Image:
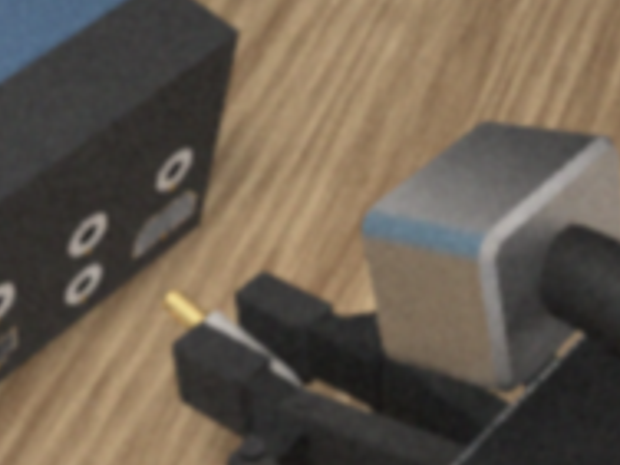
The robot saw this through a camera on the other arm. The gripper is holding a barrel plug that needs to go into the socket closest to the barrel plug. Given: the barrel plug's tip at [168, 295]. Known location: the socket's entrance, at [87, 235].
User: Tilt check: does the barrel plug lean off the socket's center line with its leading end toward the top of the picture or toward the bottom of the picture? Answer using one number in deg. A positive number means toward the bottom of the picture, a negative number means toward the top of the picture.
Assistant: 0
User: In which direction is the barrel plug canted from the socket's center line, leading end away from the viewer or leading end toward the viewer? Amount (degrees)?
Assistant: Hard to tell from this view: probably between 31° toward and 4° away. A closer look or another angle would help.
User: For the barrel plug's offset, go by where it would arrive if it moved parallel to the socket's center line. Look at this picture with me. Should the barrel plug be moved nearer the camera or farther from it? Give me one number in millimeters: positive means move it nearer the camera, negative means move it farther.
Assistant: -6 mm
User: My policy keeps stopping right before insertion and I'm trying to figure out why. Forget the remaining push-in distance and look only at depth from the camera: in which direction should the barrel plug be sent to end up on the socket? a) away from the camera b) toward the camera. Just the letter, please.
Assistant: a
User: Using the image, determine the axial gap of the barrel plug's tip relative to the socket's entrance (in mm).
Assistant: 26 mm
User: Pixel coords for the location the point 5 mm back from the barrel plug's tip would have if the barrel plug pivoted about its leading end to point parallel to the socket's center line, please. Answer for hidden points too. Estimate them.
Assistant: [185, 310]
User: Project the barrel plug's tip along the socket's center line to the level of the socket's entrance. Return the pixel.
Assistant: [82, 224]
